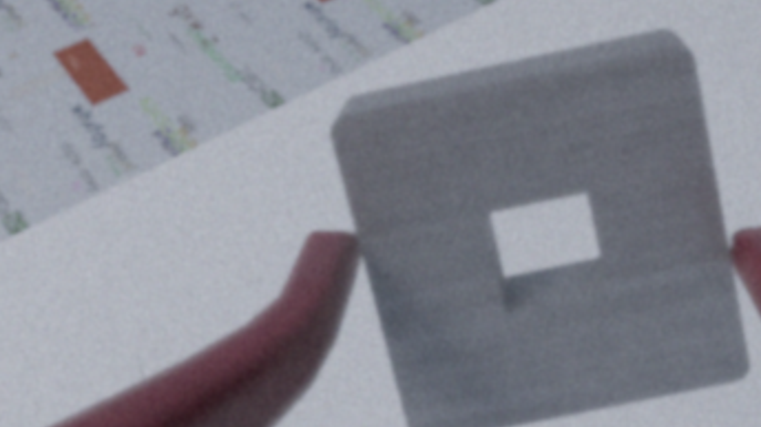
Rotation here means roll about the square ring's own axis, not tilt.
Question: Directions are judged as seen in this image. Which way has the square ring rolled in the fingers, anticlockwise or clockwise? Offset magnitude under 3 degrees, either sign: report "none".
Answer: Anticlockwise
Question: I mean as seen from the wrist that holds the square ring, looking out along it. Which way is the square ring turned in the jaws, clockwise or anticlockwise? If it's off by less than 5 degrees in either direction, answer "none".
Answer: Anticlockwise
